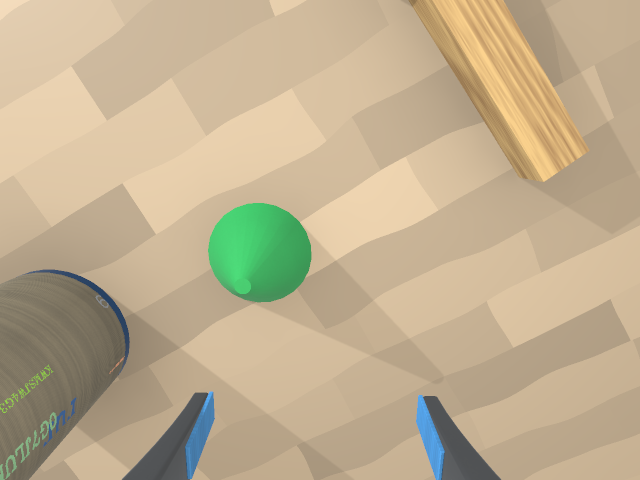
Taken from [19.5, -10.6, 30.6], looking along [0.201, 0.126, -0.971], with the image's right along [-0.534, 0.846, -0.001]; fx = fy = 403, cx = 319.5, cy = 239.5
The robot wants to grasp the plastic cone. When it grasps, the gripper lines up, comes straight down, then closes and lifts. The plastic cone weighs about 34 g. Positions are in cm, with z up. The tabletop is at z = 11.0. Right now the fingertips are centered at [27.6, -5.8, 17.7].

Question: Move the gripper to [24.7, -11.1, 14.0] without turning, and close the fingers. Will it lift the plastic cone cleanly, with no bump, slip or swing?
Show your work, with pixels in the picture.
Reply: Open fingertips: [157, 239] and [332, 242]
Their height above the table: 3.0 cm
Way in: clear.
The fingers overlap it by 0.6 cm from their tips.
They only catch its edge, so the first finger pushes it aside.
Answer: No.

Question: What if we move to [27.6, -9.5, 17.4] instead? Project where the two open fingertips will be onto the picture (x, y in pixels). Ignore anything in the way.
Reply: [125, 350] and [329, 353]
